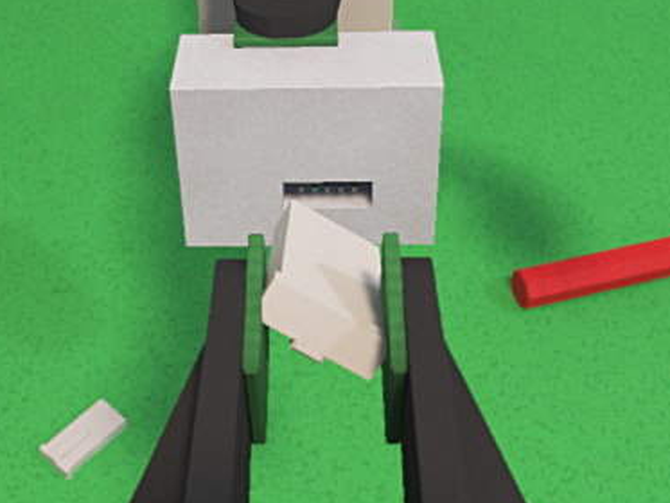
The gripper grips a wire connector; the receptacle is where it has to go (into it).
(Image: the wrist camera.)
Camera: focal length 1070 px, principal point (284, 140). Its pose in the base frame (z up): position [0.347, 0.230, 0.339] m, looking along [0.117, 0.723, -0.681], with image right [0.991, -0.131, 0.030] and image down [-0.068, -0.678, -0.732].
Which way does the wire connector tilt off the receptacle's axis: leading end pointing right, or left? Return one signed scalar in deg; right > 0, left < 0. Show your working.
Leading end at (326, 236)
20 mm back along its center line: (324, 299)
If it were straight, that would be at (328, 347)
The difference has a component of 3.5 px left
At about 8.82 px/mm, that's 3.5 / 8.82 = 0.4 mm
Its tail end leans asin(0.4 / 20) = 1° that way, so its leading end points right
=> 1

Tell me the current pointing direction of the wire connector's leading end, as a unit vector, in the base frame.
[0.18, 0.87, -0.46]

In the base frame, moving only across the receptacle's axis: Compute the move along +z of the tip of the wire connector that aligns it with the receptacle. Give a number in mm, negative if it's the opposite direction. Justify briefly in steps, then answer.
Move right ≈ 0.2 mm, along [0.99, -0.15, 0.07]
Move farther from the camera ≈ 9.0 mm, along [0.05, -0.16, -0.99]
z: 0.2 × 0.07 + 9.0 × -0.99 = -8.9 mm
=> -8.9

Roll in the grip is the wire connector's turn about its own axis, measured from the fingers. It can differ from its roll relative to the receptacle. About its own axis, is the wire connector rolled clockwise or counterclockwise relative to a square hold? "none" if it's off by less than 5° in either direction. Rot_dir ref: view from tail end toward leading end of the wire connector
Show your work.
Across its leading end, its midline runs from (283, 212) to (369, 260)
Square in the fingers, that would run from (277, 236) to (376, 236)
So it's rolled about 31° clockwise
=> clockwise

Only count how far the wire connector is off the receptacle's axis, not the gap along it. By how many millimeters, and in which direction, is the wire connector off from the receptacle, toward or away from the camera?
9.0 mm toward the camera

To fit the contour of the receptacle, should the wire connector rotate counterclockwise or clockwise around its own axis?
counterclockwise

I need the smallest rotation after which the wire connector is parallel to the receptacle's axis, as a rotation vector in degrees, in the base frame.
[18, -3, 2]

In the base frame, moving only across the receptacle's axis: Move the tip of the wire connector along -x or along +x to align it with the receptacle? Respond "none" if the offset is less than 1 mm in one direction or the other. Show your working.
Move right ≈ 0.2 mm, along [0.99, -0.15, 0.07]
Move farther from the camera ≈ 9.0 mm, along [0.05, -0.16, -0.99]
x: 0.2 × 0.99 + 9.0 × 0.05 = 0.6 mm
=> none

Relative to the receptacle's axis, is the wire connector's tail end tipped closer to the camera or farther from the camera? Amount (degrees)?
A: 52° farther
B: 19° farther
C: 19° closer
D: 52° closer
C

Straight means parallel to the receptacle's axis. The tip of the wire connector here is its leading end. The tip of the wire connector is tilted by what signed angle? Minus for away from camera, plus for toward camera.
-19°

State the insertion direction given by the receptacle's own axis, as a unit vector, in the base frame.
[0.16, 0.98, -0.15]

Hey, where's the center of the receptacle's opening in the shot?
(327, 195)

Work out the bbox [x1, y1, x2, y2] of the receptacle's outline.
[282, 181, 373, 209]

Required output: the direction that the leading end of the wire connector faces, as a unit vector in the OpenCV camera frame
[0.05, -0.26, 0.96]

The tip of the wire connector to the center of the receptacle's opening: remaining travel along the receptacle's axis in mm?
20.8 mm

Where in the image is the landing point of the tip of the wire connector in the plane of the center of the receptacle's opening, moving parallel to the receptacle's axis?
(325, 146)
